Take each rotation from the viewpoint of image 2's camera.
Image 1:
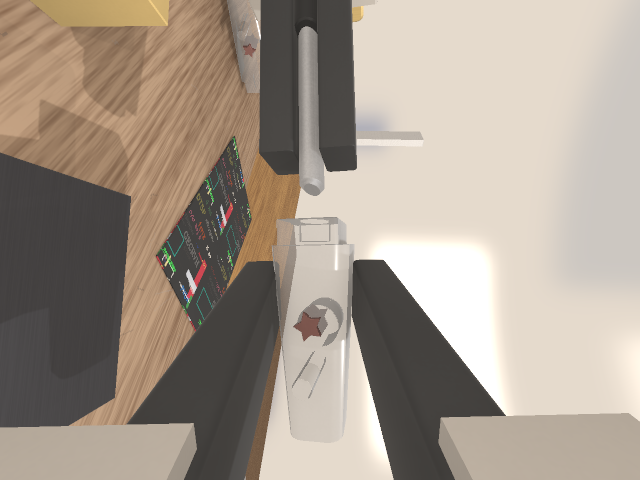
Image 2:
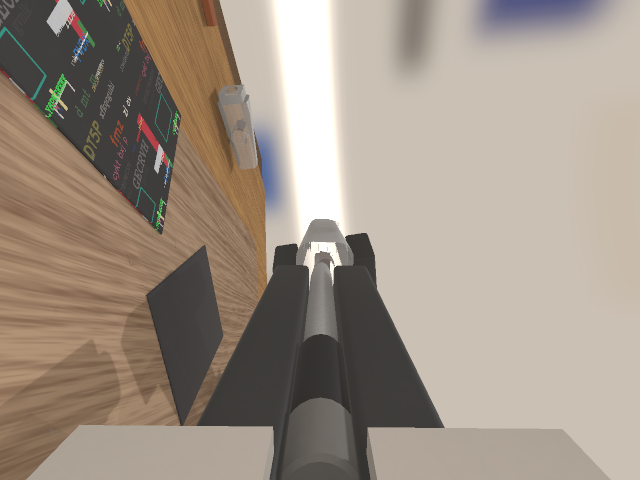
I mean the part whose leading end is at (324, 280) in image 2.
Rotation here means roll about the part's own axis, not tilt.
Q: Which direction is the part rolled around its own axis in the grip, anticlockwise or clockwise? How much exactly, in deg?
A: 11° clockwise
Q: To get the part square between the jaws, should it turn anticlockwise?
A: yes
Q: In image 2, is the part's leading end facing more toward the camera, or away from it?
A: toward
